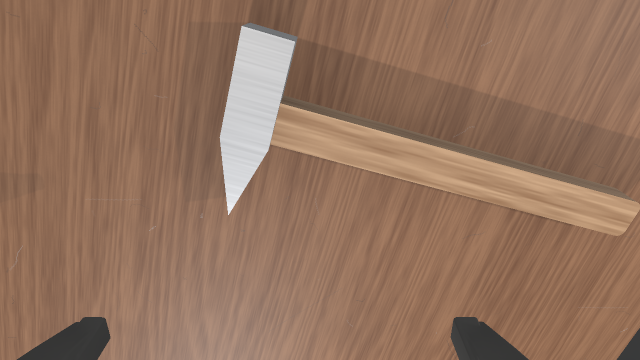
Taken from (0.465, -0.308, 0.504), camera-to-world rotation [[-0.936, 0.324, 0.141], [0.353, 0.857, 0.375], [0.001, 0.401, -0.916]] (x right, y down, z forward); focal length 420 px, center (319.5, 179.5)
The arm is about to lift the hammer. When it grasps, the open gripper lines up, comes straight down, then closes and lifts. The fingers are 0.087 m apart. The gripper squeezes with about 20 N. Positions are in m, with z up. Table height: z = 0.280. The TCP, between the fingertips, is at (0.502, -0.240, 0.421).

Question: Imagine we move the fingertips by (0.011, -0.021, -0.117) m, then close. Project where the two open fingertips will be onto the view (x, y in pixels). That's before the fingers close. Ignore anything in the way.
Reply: (176, 131) and (352, 131)

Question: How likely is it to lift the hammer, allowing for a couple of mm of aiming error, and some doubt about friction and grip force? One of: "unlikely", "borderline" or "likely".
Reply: borderline

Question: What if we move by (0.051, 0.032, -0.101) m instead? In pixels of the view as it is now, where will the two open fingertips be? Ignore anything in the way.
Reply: (147, 258) and (314, 258)

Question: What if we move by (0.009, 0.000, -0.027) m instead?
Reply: (124, 273) and (399, 272)
